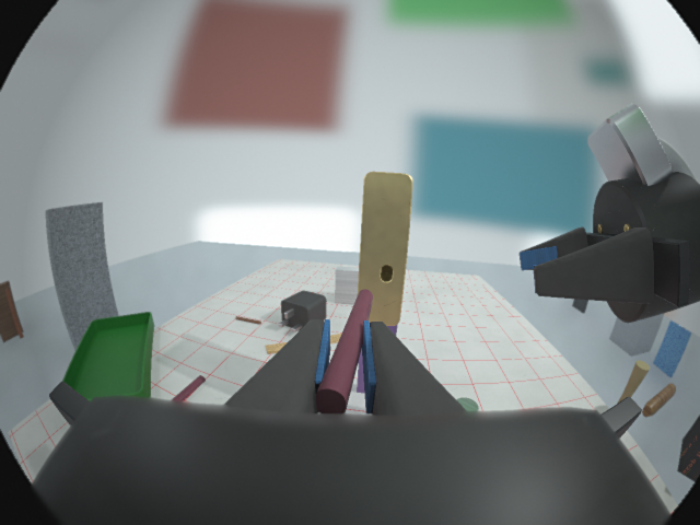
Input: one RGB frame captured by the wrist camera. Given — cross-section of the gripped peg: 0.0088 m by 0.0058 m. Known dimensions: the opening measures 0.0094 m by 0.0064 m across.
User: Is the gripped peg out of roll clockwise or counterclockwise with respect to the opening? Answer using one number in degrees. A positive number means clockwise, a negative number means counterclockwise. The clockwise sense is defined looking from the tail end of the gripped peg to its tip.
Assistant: 0
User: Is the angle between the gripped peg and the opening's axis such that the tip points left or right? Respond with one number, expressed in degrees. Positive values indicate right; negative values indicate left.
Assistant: 0
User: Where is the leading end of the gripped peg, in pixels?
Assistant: (365,299)
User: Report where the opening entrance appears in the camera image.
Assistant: (386,273)
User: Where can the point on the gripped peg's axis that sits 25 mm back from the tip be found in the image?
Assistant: (355,331)
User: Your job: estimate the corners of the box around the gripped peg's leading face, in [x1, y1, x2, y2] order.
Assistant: [357, 289, 372, 310]
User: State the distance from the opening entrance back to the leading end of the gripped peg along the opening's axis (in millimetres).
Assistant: 41
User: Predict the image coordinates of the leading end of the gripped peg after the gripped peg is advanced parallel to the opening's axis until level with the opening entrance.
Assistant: (373,271)
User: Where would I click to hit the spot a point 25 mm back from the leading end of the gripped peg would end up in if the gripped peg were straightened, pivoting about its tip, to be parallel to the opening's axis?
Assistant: (355,331)
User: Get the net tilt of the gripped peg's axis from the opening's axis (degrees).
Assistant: 0
